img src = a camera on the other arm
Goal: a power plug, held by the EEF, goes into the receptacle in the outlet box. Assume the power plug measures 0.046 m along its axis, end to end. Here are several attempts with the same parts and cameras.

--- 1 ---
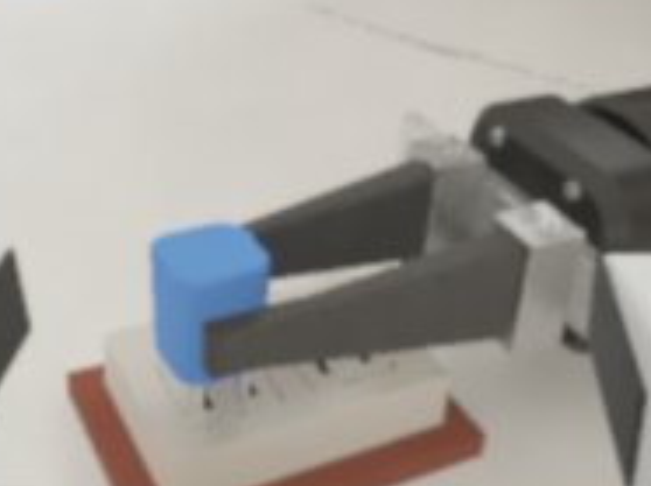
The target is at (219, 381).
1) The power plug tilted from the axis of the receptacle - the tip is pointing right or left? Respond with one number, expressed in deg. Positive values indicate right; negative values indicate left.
1

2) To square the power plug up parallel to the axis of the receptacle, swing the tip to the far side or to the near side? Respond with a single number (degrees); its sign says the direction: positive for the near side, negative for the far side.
-2

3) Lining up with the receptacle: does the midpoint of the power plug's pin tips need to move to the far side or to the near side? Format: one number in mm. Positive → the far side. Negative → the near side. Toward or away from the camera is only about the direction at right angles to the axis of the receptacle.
7.2

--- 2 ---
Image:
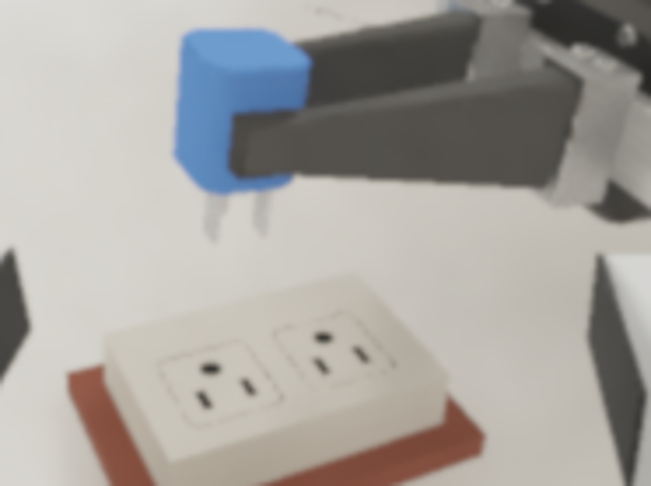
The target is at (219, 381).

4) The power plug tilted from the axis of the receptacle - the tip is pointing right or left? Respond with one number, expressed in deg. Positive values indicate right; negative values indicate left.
-4

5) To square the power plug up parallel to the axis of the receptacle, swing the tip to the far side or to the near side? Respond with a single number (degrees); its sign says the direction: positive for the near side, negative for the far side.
-2

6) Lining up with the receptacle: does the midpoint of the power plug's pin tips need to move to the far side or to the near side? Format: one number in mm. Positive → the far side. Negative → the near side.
-0.9

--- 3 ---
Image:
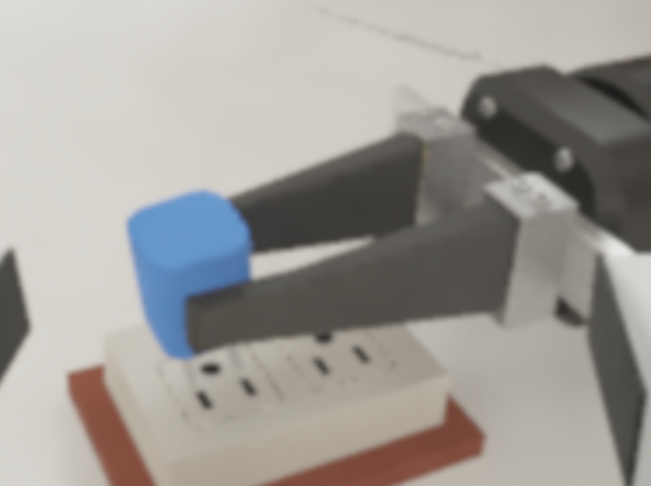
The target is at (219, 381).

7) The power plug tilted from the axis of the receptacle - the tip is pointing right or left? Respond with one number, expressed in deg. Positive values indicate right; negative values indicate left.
6

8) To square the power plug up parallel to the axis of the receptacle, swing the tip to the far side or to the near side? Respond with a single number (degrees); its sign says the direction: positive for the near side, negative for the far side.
8

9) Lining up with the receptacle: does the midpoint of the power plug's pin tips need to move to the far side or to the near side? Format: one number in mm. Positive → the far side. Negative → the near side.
1.9

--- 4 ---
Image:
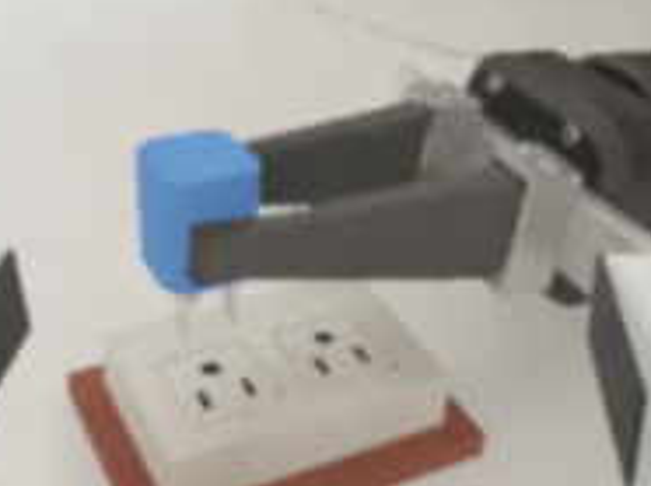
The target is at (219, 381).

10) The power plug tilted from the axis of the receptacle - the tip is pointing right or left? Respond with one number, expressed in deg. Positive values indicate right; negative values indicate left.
1

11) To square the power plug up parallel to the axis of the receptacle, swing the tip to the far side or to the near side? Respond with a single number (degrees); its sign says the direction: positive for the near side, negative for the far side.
-1

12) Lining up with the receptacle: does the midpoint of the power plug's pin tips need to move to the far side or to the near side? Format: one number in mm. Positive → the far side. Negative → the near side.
1.8

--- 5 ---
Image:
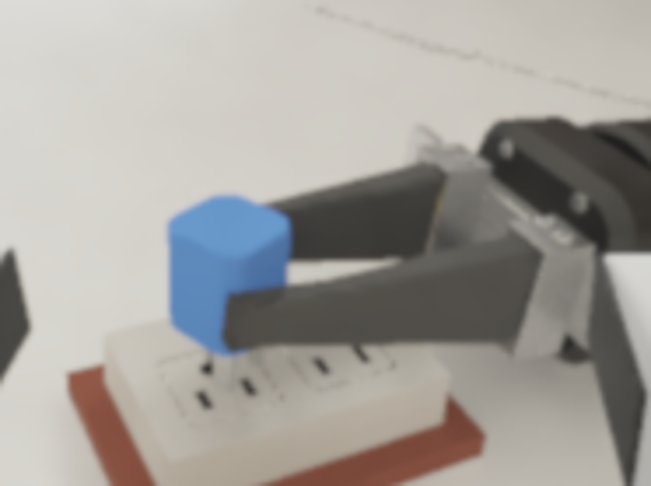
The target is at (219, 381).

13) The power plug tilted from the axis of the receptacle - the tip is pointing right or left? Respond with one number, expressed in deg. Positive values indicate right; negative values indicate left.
0

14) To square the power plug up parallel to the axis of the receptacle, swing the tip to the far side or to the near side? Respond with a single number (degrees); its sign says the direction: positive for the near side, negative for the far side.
0

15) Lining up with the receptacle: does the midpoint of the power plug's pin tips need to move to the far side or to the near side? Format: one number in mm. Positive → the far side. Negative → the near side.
-1.1

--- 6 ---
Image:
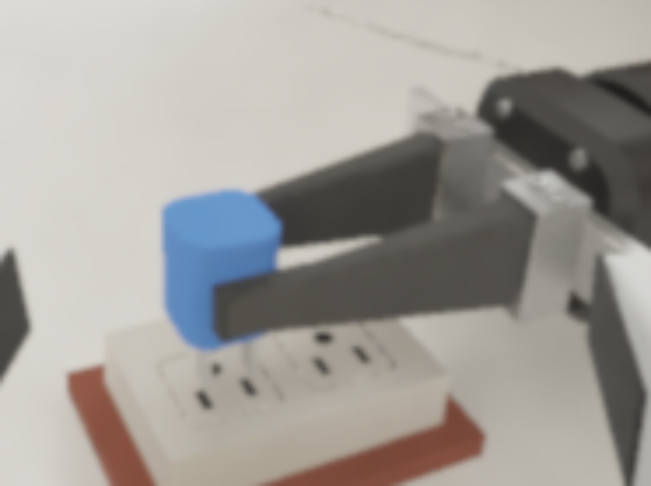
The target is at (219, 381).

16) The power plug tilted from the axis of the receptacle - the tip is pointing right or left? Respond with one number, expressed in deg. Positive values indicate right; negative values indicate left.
0

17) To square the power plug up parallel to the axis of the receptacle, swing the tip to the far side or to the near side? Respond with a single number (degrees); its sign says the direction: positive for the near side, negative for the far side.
0

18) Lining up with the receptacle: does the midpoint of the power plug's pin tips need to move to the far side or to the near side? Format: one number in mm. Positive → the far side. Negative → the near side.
0.0

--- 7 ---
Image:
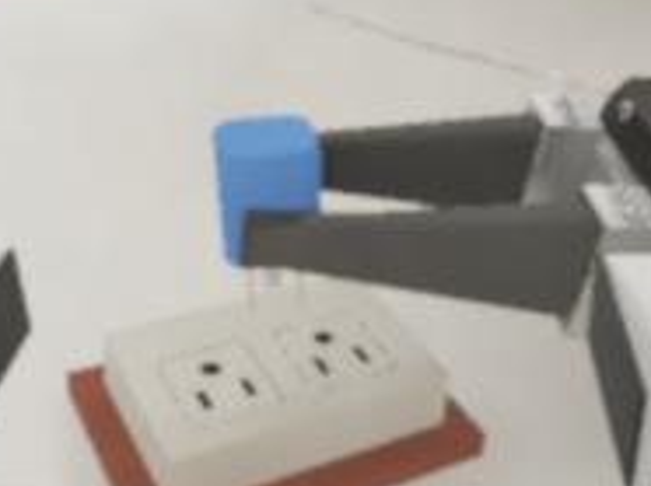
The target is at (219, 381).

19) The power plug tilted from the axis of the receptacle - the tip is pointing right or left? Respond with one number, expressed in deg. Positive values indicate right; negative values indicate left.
5

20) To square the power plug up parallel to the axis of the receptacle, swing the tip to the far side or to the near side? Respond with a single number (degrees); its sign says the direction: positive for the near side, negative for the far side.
-5

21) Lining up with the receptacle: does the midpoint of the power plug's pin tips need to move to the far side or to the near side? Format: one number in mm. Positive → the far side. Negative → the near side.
-6.2

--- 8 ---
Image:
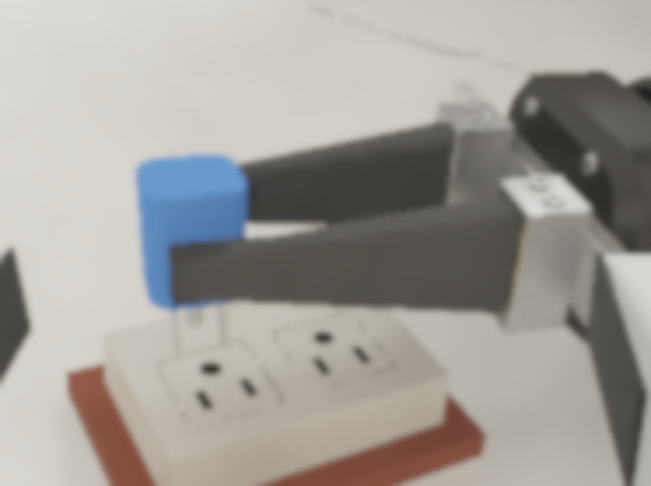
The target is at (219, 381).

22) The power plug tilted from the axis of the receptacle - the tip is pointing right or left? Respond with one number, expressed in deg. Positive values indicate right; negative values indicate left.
2

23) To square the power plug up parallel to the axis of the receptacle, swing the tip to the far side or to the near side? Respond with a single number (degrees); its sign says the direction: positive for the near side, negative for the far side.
-6
